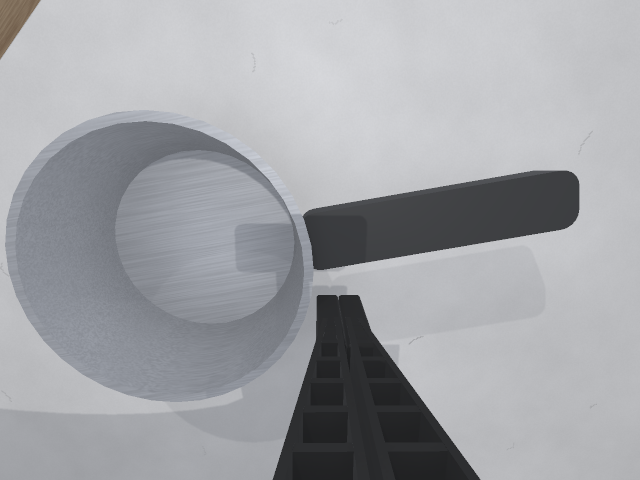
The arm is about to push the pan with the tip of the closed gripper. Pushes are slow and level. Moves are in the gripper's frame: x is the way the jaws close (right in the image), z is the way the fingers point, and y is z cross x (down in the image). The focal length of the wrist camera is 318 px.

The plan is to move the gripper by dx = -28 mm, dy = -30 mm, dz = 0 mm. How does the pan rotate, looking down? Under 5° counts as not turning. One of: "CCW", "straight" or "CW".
CCW

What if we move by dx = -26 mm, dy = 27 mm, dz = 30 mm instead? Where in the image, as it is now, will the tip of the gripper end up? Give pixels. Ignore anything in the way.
[285, 336]

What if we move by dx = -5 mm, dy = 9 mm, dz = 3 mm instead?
[325, 331]

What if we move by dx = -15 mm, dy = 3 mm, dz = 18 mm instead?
[304, 305]
